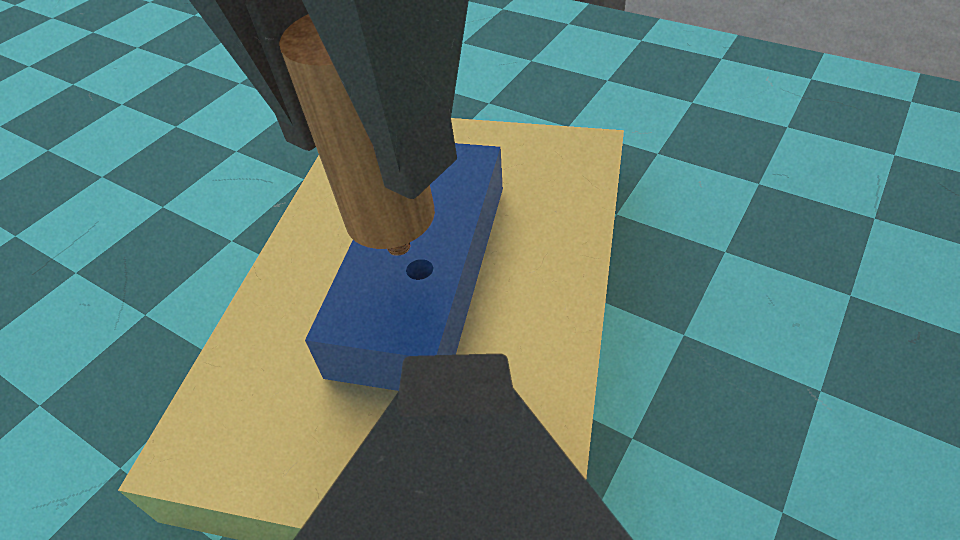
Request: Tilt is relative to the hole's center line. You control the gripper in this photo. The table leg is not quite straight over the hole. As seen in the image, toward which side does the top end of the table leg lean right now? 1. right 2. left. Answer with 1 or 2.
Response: 2
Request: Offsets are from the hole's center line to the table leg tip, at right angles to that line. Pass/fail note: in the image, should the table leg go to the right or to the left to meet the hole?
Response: To the right
